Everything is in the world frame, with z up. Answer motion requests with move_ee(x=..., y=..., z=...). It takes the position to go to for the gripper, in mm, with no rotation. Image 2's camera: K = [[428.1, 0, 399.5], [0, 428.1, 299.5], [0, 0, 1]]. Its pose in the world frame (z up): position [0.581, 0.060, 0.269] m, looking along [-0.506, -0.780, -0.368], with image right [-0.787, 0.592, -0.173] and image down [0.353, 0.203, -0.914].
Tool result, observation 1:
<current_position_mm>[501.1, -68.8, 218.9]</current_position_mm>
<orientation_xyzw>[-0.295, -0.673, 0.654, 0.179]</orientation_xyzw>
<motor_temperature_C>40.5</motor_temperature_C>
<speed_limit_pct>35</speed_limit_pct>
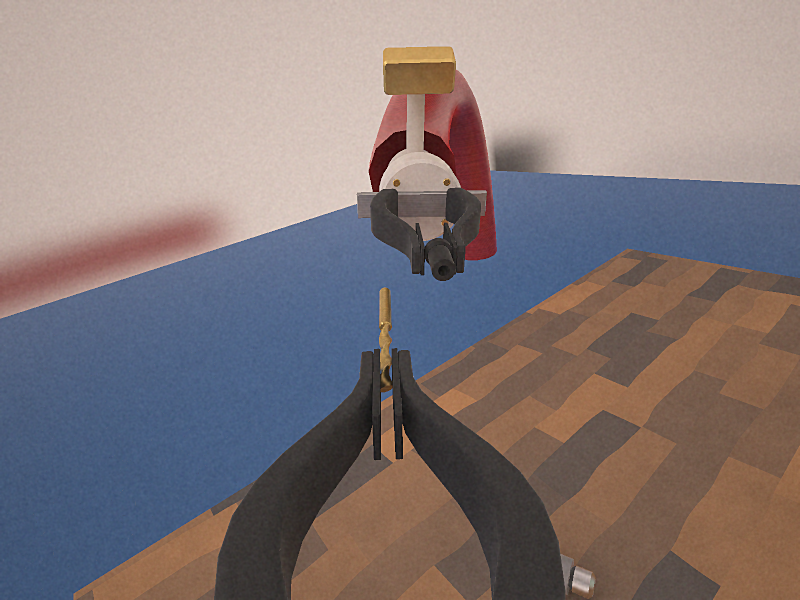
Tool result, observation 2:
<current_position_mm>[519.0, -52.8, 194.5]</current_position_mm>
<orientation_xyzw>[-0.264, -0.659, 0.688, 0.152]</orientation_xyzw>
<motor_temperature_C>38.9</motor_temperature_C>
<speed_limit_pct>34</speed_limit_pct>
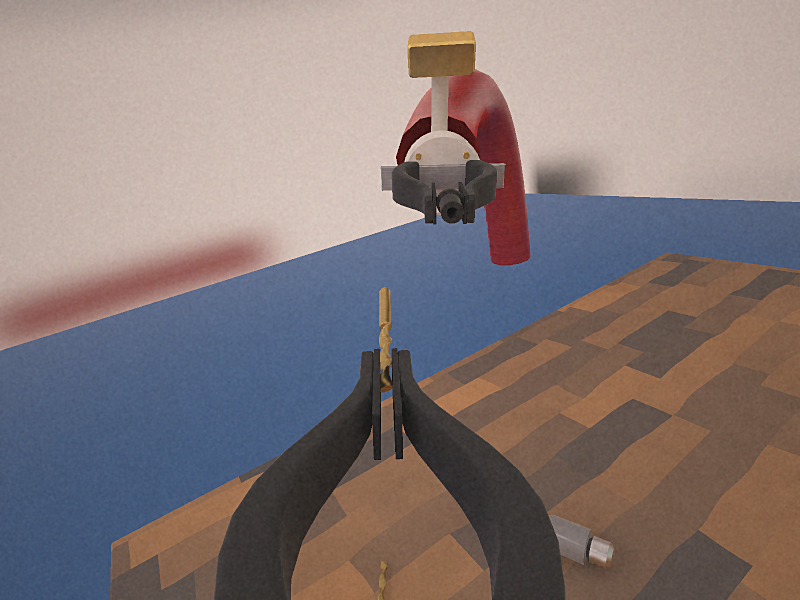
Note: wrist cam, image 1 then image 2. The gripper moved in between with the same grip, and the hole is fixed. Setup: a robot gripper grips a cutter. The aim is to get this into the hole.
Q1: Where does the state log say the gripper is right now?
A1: [519.0, -52.8, 194.5]
